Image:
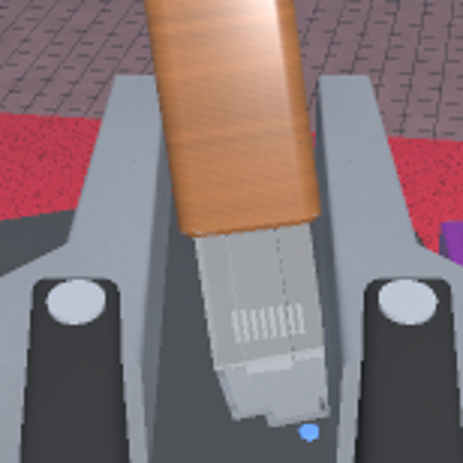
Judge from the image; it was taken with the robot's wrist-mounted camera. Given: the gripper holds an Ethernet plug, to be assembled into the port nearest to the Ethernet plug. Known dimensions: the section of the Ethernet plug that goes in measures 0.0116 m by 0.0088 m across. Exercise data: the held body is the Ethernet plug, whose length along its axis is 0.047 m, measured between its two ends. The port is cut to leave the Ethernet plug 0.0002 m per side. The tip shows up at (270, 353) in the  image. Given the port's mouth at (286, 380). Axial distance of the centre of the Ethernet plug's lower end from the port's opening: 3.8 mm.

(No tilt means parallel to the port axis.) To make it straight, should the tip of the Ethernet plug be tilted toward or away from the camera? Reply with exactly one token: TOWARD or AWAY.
AWAY

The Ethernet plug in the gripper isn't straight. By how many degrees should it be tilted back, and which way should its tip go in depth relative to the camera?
17°, tip away from the camera

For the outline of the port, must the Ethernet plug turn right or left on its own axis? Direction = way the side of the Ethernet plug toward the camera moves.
Right

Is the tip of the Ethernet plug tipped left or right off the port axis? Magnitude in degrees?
Right, 6 degrees

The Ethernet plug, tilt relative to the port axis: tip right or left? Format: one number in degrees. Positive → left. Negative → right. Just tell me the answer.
-6
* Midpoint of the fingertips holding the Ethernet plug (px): (241, 139)
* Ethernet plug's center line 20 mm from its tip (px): (244, 169)
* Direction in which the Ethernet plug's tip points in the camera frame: [0.14, 0.97, 0.21]
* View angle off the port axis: 50 degrees
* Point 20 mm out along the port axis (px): (281, 222)
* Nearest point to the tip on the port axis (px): (285, 352)
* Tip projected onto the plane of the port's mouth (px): (271, 381)
